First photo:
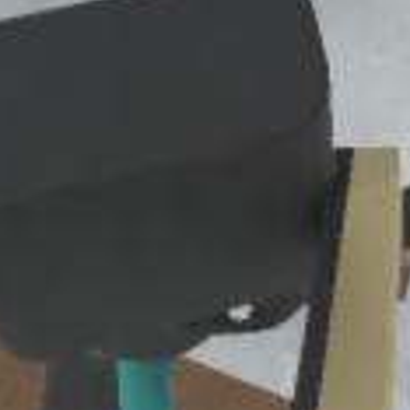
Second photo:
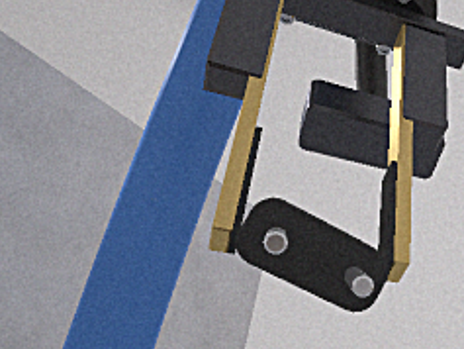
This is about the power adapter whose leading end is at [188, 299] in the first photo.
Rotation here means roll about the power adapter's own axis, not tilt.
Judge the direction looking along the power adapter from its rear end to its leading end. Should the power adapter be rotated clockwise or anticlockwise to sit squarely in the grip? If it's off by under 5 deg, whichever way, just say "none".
Clockwise
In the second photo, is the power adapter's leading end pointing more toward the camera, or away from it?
Toward
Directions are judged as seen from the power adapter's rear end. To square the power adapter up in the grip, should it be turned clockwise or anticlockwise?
Clockwise
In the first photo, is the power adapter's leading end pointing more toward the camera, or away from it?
Away
